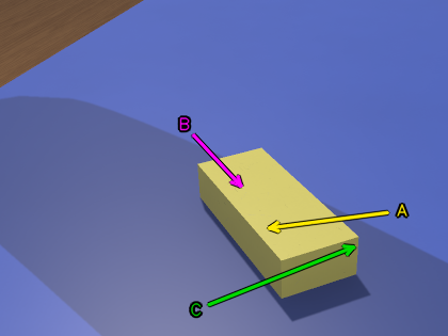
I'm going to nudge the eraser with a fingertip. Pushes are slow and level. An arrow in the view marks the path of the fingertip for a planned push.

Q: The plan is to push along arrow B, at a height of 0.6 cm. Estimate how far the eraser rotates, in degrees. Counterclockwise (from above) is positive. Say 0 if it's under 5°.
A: 0
